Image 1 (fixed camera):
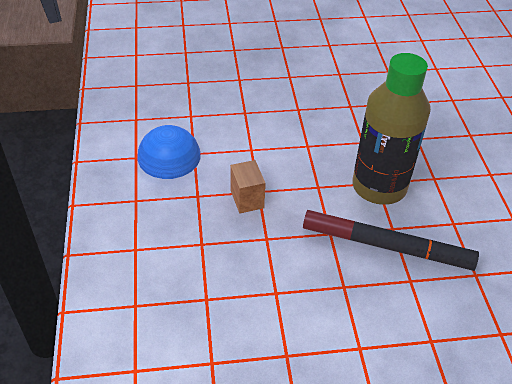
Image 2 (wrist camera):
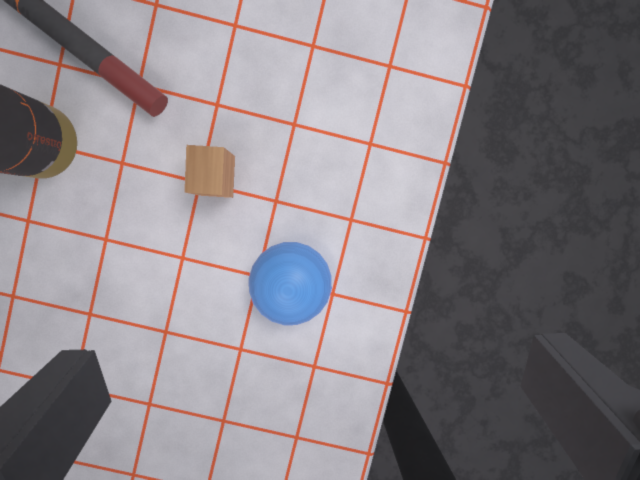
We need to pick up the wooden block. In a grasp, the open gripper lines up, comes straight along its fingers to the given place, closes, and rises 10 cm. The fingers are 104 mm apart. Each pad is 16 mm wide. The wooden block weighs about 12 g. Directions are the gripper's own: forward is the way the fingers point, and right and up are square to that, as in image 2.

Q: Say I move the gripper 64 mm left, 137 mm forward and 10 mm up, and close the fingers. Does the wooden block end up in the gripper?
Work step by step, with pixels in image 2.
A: Open fingertips: [109, 190] and [291, 185]
Their height above the table: 40 mm
Way in: clear.
Between the pads: nothing. They close 6 mm short of it.
Answer: No.
